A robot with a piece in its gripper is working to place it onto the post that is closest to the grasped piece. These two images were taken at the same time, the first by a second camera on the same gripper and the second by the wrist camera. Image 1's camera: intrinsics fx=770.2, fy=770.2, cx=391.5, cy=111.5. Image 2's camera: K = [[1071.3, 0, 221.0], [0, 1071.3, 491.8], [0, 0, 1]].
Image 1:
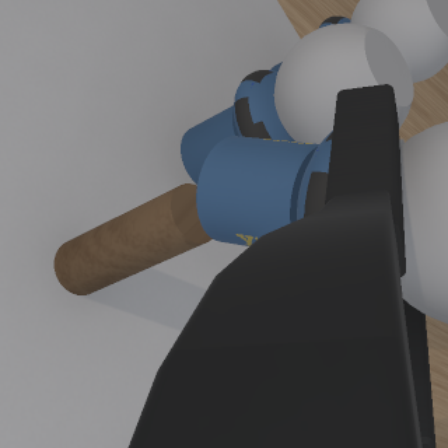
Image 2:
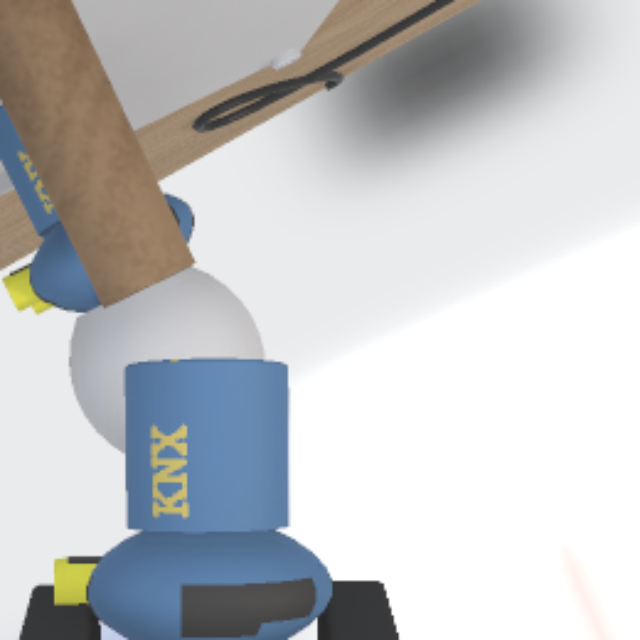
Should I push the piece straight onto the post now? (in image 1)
No. Swing the piece's tail end 27° toward the top of the picture, pivoting on its leading end. Shift the piece 1.3 mm toward the bottom of the picture and 1.5 mm away from the viewer. Then push it straight on.
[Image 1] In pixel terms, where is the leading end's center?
[229, 188]
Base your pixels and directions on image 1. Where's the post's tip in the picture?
[195, 213]
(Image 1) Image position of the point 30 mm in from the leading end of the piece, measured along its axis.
[402, 211]
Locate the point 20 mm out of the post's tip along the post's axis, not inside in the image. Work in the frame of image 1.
[286, 170]
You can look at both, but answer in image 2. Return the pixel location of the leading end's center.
[206, 365]
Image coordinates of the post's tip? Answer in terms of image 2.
[150, 285]
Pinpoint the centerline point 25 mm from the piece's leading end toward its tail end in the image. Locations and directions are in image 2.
[209, 608]
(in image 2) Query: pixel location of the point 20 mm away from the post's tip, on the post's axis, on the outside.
[234, 460]
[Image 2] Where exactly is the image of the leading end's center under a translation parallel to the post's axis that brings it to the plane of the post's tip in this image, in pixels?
[164, 278]
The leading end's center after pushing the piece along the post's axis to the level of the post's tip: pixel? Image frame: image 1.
[186, 208]
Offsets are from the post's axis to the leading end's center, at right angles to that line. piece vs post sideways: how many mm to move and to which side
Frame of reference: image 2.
1.7 mm, left
